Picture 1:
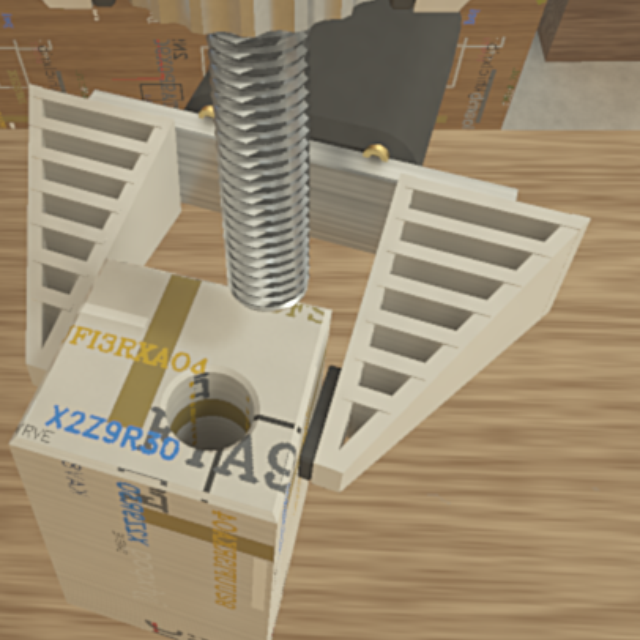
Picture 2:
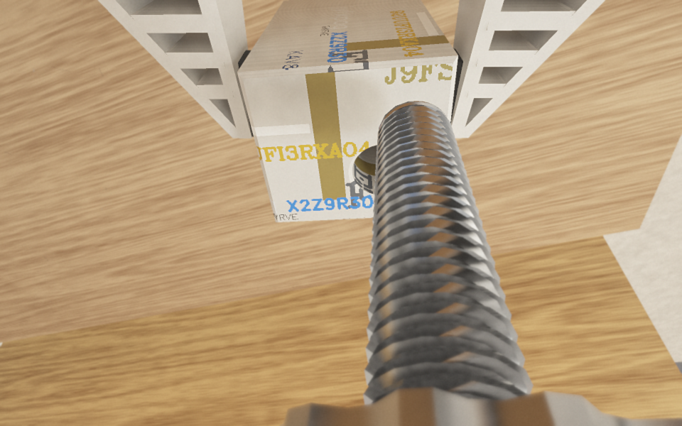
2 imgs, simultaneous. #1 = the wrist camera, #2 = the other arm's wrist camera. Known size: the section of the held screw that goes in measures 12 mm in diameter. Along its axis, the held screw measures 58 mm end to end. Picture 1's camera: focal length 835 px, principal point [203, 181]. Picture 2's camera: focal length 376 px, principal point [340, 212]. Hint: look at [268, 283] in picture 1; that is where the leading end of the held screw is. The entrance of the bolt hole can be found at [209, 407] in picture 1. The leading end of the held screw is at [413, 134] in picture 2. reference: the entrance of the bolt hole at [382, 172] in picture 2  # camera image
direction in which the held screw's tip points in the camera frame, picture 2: [0.10, -0.61, 0.79]
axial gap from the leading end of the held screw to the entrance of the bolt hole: 11.9 mm
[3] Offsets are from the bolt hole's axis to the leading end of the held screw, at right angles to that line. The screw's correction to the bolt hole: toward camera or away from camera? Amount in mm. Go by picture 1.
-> Toward camera, 13.5 mm.
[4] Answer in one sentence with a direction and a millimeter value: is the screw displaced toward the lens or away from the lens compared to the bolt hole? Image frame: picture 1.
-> It is displaced 13.5 mm away from the lens.
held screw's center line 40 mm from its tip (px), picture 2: [441, 362]
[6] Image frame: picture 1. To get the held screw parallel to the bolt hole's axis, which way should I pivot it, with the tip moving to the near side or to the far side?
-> far side
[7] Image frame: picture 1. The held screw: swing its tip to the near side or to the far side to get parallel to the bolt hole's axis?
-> far side
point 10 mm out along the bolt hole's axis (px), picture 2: [385, 202]
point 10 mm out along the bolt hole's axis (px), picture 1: [208, 368]
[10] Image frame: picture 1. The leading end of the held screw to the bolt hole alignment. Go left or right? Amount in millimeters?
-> left, 8.3 mm
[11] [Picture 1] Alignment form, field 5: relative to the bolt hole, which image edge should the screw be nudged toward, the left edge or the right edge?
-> Left edge
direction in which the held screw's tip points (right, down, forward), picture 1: [0.08, 0.76, 0.64]
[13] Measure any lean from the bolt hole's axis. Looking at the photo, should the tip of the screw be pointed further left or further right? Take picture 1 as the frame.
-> It should be pointed further left.
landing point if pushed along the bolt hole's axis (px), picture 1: [266, 331]
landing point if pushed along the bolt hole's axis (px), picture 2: [405, 103]
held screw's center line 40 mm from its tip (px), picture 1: [258, 45]
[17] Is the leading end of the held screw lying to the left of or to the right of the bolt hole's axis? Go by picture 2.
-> right
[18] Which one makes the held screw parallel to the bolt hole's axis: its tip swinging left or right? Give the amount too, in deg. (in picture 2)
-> left, 4°
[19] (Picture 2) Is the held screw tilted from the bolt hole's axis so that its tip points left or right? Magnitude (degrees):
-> right, 4°
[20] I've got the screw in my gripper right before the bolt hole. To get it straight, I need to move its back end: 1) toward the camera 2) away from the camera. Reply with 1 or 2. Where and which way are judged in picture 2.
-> 2
